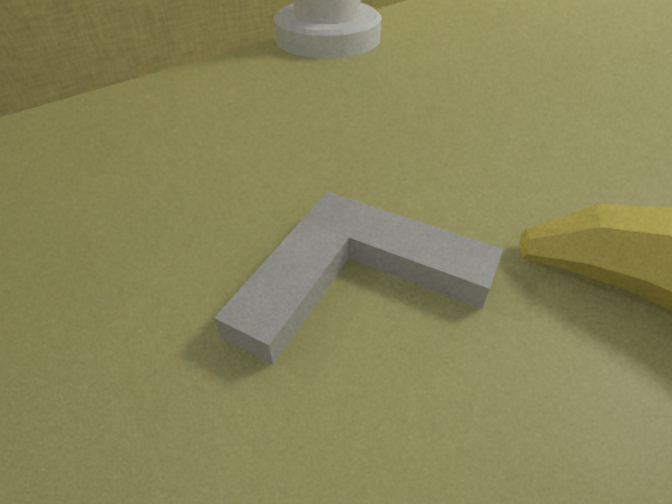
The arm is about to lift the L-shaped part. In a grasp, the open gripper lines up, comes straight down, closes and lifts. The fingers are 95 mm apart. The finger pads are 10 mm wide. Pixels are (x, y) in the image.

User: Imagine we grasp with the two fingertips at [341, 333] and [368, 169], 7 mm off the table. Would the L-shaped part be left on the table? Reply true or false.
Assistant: false
